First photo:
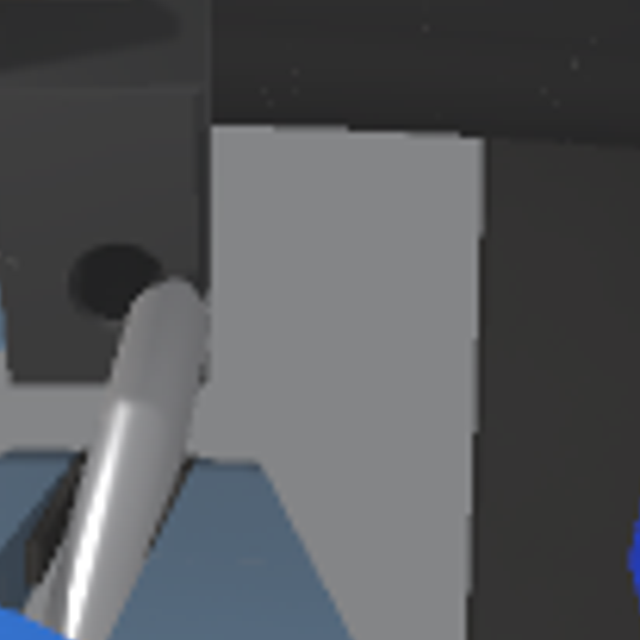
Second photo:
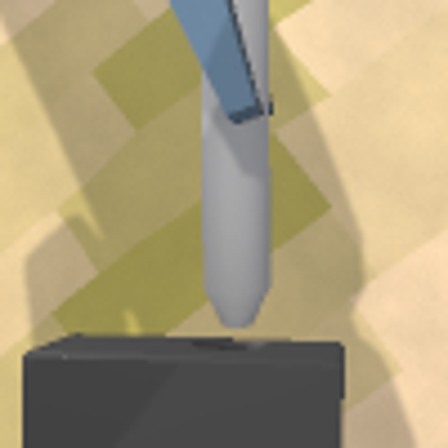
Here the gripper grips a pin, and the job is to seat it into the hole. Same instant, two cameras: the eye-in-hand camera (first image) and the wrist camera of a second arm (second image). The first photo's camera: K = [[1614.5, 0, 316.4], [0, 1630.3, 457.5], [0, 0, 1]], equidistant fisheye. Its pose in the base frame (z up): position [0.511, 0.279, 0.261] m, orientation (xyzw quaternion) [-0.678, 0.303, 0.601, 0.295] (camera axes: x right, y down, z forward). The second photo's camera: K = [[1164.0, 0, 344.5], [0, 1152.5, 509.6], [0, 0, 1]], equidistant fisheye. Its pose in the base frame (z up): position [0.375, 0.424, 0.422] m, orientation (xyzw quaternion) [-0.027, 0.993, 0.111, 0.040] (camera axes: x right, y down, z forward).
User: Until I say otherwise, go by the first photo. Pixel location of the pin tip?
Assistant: x=176, y=294

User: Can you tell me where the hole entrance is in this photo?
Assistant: x=120, y=287

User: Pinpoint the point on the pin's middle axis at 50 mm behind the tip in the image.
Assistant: x=105, y=584

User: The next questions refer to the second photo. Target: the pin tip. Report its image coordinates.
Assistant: x=237, y=325

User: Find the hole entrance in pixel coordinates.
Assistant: x=234, y=345

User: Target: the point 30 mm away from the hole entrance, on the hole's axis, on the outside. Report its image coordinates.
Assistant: x=242, y=128

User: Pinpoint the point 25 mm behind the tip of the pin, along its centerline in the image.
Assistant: x=235, y=151

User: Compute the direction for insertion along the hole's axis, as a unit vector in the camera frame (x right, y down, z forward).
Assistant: [-0.04, 0.97, 0.24]

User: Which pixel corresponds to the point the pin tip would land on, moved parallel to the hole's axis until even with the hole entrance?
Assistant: x=237, y=340

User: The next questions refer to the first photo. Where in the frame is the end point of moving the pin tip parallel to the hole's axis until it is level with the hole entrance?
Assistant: x=177, y=284

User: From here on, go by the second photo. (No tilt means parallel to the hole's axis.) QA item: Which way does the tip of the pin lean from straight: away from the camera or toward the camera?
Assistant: The tip leans 5° away from the camera.

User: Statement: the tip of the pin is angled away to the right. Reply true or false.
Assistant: true

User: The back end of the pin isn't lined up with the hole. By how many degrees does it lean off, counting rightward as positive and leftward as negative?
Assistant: -3°

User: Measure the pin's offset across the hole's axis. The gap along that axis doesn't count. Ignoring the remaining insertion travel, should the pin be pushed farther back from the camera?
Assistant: No.

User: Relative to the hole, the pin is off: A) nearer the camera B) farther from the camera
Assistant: B
